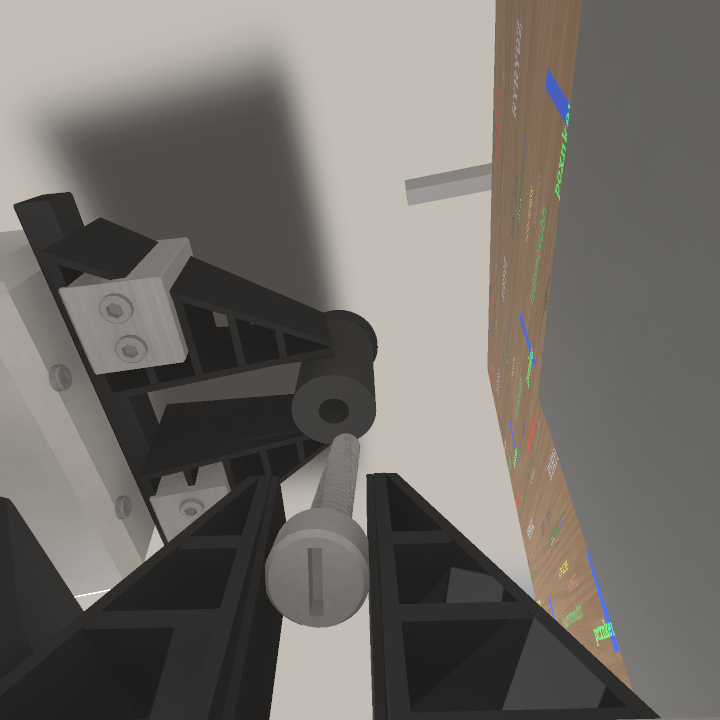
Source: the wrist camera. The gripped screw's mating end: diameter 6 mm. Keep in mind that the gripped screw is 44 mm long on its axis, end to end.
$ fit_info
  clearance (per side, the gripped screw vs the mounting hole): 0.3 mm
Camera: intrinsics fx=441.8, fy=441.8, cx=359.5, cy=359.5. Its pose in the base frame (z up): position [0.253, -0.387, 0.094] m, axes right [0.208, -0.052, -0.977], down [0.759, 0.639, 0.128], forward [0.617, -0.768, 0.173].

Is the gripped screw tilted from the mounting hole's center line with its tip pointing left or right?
Right

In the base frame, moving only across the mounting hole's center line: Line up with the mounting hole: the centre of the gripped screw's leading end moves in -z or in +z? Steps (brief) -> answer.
Move right ≈ -3.0 mm, along [0.27, -0.04, -0.96]
Move away from the camera ≈ -3.5 mm, along [0.95, 0.19, 0.26]
z: -3.0 × -0.96 + -3.5 × 0.26 = 2.0 mm
Answer: +z

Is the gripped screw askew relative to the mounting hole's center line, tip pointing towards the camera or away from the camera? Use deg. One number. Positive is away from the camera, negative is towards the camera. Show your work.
If it were straight, the gripped screw would be seen about 40° from end-on
It's seen about 19° from end-on
Its tail end leans 40 - 19 = 21° towards the camera, so its tip points away from the camera
Answer: +21

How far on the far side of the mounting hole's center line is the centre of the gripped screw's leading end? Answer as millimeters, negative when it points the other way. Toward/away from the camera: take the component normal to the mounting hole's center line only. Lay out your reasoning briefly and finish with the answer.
Tip at (346, 446), mounting hole at (333, 411)
Gap along the axis ≈ 7.2 mm
Pushed straight in, it lands at (346, 425)
Its miss has a component of 13.0 px away from the camera
Scale that way ≈ 3.75 px/mm
Offset = 13.0 / 3.75 = 3.5 mm
Answer: +3.5

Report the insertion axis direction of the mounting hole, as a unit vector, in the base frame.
[0.17, -0.98, 0.09]

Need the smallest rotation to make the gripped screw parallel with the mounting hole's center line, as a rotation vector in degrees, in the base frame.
[2, -2, -22]

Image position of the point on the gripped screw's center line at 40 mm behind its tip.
(320, 560)

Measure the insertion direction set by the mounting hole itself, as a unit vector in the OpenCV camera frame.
[0.00, -0.49, 0.87]

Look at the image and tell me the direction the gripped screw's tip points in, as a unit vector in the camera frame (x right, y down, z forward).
[0.04, -0.13, 0.99]

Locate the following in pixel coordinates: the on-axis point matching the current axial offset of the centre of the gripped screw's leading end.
(332, 432)
